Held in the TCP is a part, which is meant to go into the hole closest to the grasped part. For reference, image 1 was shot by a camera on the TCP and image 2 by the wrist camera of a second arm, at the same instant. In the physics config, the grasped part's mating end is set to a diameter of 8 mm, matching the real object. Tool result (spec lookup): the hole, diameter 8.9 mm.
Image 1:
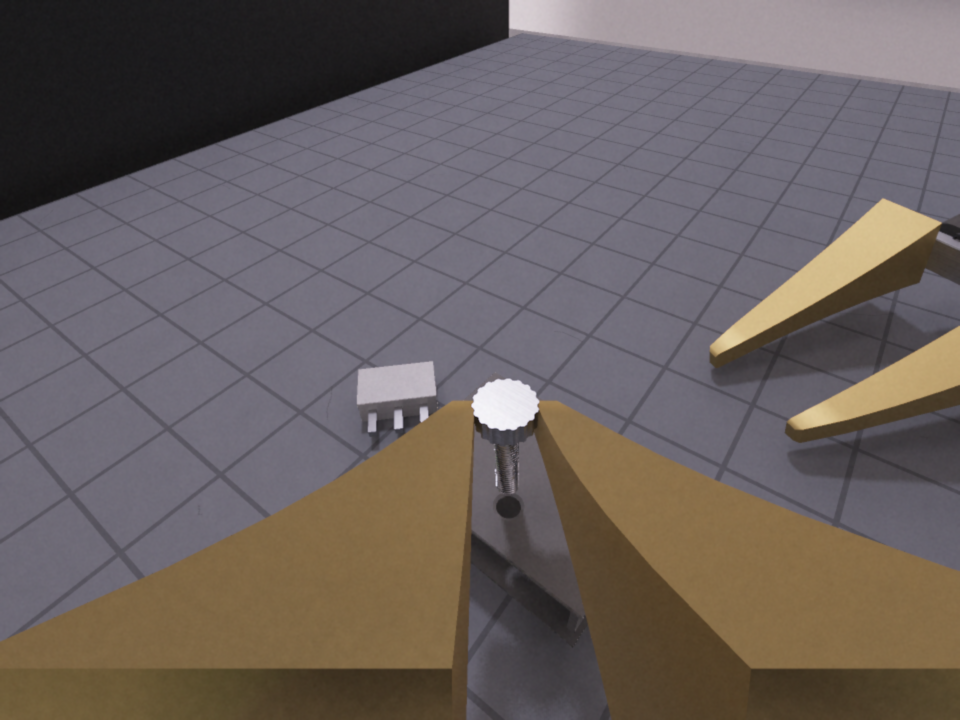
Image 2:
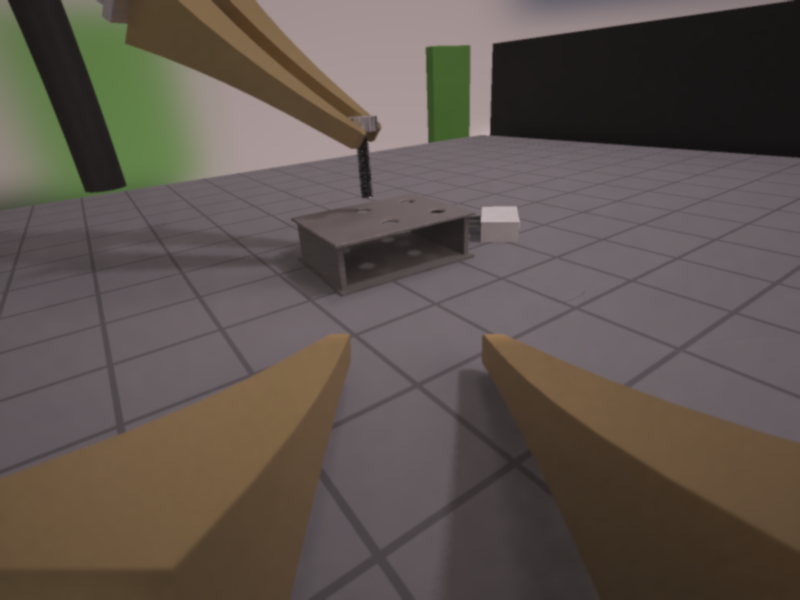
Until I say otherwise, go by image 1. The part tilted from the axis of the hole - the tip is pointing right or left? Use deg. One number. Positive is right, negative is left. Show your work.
Tip at [507, 485]
30 mm back along its center line: [506, 433]
If it were straight, that would be at [509, 432]
The difference has a component of 2.9 px left
At about 3.25 px/mm, that's 2.9 / 3.25 = 0.9 mm
Its top leans asin(0.9 / 30) = 2° that way, so its tip points right
So: 2

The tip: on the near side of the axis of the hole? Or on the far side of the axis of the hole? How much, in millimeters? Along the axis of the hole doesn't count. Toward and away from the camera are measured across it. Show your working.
Image 1: tip at [507, 485], hole at [508, 505]
Image 2: tip at [367, 197], hole at [362, 210]
Let g be the gap along the axis, d the offset away from image 1's camera, and s the offset to the right in image 1
s ≈ -0.5 mm
In image 1 it looks 6.8 mm out along the axis: 0.5 g + 0.87 d = 6.8
In image 2 it looks 7.2 mm out along the axis: 0.97 g - 0.12 d - 0.22 s = 7.2
Solving: g = 7.7 mm, d = 3.4 mm
So: 3.4 mm to the far side

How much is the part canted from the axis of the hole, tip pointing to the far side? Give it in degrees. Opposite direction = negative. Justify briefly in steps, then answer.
Tip at [507, 485]
30 mm back along its center line: [506, 433]
If it were straight, that would be at [509, 432]
The difference has a component of 1.4 px to the near side
At about 2.59 px/mm, that's 1.4 / 2.59 = 0.5 mm
Its top leans asin(0.5 / 30) = 1° that way, so its tip points to the far side
So: 1
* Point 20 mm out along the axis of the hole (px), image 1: [509, 474]
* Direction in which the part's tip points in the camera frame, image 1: [0.05, 0.71, 0.70]
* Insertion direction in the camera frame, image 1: [0.02, 0.72, 0.69]
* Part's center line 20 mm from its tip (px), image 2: [364, 162]
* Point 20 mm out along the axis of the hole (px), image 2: [359, 176]
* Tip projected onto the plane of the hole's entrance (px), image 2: [368, 210]
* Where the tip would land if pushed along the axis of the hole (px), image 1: [507, 497]

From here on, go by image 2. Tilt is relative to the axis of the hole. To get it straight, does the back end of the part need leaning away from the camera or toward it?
Toward the camera
